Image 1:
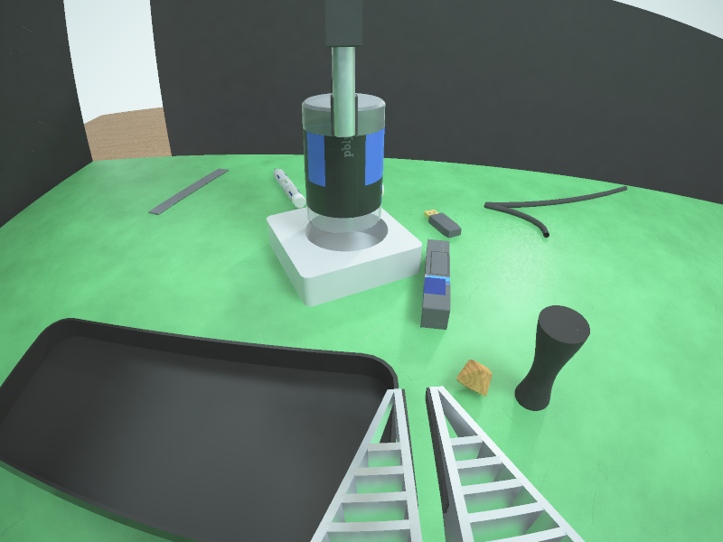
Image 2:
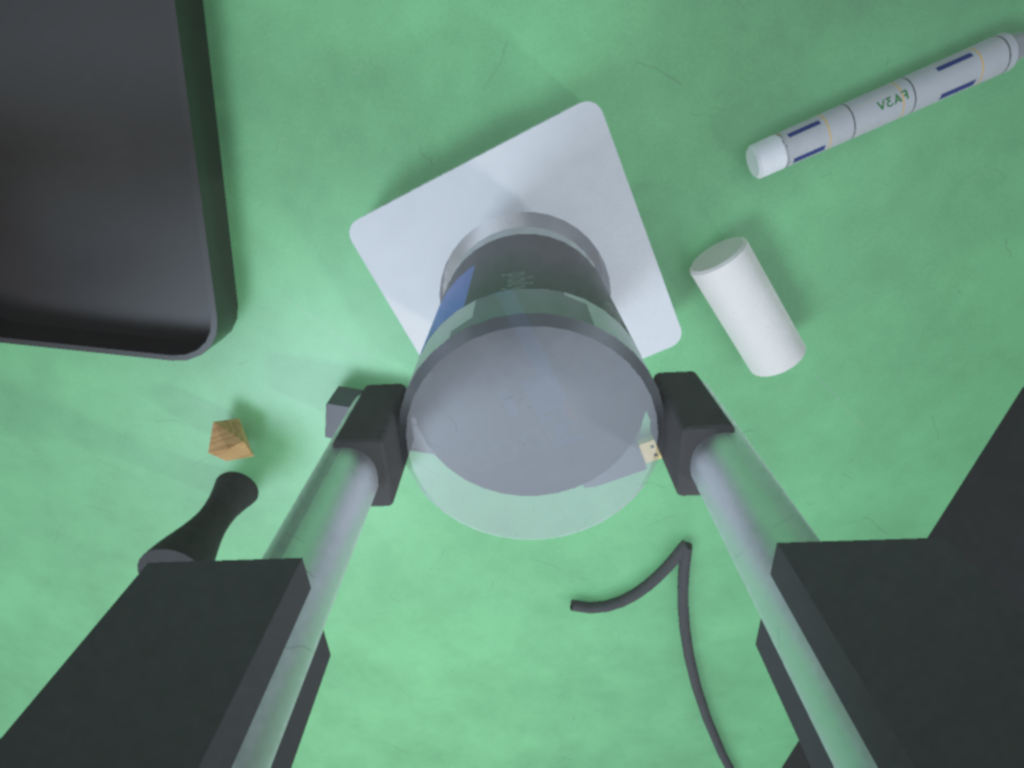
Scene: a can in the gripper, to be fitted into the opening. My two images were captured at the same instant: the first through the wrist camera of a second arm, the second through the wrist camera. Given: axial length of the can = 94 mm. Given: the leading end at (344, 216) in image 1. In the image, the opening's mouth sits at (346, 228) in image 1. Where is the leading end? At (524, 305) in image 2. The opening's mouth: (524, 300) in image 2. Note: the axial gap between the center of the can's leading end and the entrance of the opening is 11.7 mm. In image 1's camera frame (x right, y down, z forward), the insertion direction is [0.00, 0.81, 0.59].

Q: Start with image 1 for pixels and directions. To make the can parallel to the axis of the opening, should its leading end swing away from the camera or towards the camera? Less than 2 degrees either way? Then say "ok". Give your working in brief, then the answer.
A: If it were straight, the can would be seen about 62° from end-on
It's seen about 62° from end-on
Its tail end leans 62 - 62 = 0°
Final answer: ok

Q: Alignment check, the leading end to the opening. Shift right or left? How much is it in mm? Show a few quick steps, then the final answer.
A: Leading end at (344, 216), opening at (346, 228)
Gap along the axis ≈ 11.7 mm
Pushed straight in, it lands at (344, 228)
Its miss has a component of 1.9 px left
Scale that way ≈ 1.23 px/mm
Offset = 1.9 / 1.23 = 1.5 mm
Final answer: Right, 1.5 mm

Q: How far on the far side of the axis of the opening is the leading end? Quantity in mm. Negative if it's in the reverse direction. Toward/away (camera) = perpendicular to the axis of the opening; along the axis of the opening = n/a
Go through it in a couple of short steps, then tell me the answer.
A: Image 1: leading end at (344, 216), opening at (346, 228)
Image 2: leading end at (524, 305), opening at (524, 300)
Let g be the gap along the axis, d the offset away from image 1's camera, and s the offset to the right in image 1
s ≈ -1.6 mm
In image 1 it looks 10.1 mm out along the axis: 0.87 g + 0.5 d = 10.1
In image 2 it looks -0.1 mm across the axis (right is positive): 1.0 d - 0.02 s = -0.1
Solving: g = 11.7 mm, d = -0.1 mm
Final answer: -0.1
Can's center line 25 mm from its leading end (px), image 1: (343, 187)
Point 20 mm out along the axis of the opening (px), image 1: (346, 206)
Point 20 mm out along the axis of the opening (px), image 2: (525, 316)
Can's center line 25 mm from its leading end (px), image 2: (526, 329)
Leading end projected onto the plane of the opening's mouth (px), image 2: (524, 296)
